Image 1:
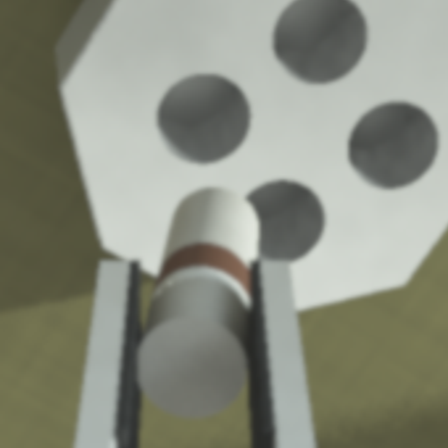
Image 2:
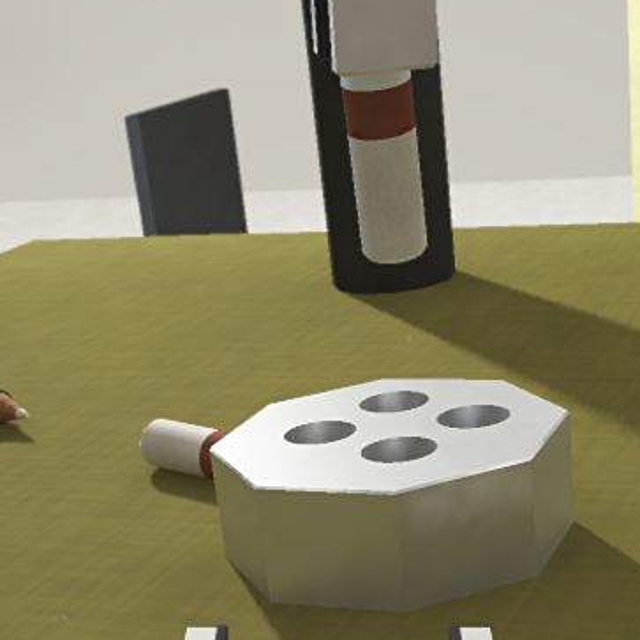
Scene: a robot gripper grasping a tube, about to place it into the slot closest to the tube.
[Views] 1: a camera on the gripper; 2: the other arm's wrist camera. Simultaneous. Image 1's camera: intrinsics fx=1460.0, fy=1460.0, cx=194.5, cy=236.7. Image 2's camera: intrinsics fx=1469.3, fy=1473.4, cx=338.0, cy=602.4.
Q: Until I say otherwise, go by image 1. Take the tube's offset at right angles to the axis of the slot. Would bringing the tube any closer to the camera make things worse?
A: No
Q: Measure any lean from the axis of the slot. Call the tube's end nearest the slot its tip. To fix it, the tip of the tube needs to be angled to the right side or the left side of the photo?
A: It needs to be angled to the left side.
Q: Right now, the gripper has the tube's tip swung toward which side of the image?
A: Right
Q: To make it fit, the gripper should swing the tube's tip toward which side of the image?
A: Left
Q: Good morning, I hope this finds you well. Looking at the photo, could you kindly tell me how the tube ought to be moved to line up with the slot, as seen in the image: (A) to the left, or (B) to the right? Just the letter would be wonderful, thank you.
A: B
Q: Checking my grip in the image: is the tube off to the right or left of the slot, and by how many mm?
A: Left, 4.2 mm
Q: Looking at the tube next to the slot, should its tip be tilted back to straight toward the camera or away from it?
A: Its tip should be tilted back toward the camera.
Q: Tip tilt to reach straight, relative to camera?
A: 6° toward the camera.
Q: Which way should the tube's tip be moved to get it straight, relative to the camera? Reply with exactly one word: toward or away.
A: toward
